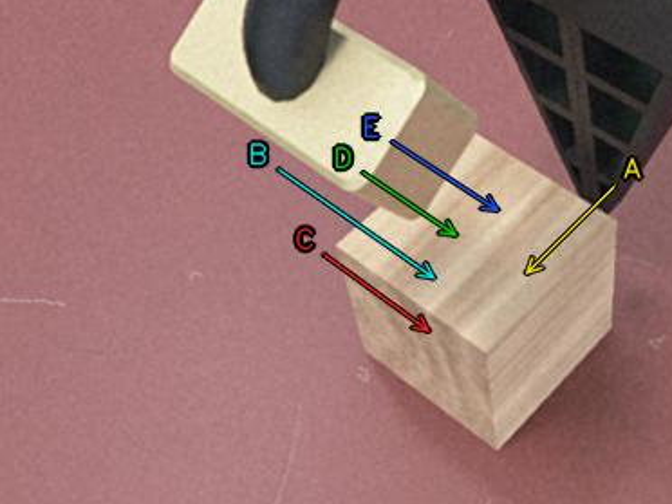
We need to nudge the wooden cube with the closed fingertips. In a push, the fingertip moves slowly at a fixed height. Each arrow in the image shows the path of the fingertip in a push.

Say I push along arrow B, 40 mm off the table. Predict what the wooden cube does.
It slides, and turns counterclockwise by about 20° (seen from above).
